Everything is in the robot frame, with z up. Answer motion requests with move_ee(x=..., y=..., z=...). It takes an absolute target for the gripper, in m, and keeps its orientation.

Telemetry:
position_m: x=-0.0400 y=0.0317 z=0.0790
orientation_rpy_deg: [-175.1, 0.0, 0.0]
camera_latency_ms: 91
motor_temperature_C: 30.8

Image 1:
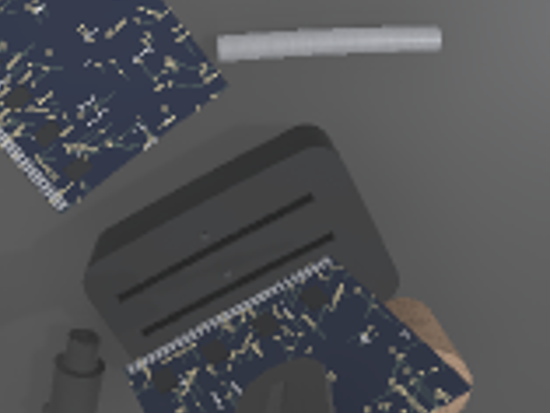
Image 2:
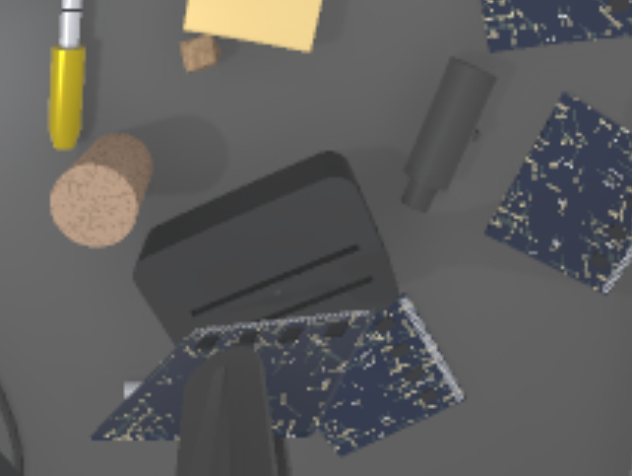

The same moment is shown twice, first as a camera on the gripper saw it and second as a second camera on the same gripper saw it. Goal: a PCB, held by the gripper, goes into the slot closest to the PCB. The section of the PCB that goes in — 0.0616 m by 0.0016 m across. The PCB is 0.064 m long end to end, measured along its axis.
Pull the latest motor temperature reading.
30.8 C

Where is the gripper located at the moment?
x=-0.0400 y=0.0317 z=0.0790

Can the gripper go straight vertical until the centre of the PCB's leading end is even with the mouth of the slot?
move_ee(x=-0.0400, y=0.0317, z=0.0577)
